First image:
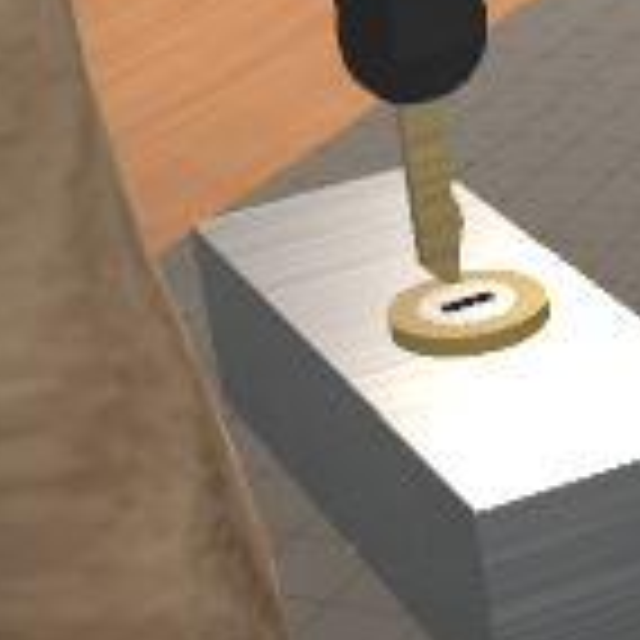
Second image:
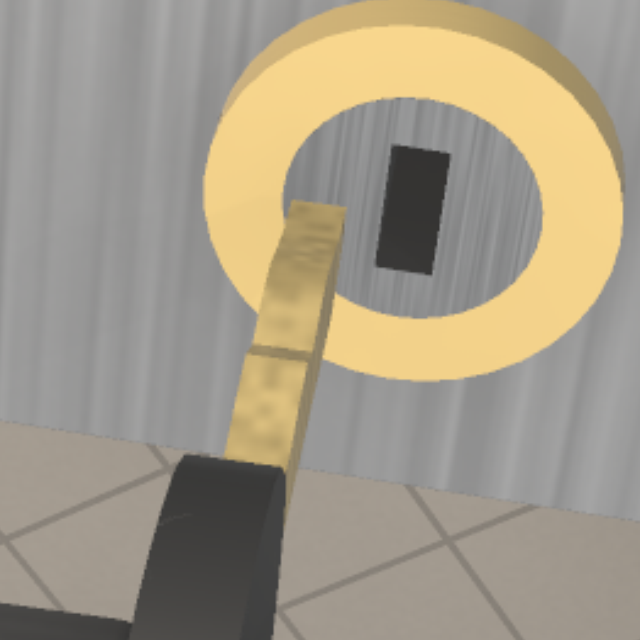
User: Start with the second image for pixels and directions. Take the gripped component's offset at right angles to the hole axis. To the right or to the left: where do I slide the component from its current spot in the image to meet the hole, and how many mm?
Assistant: To the right, 5 mm
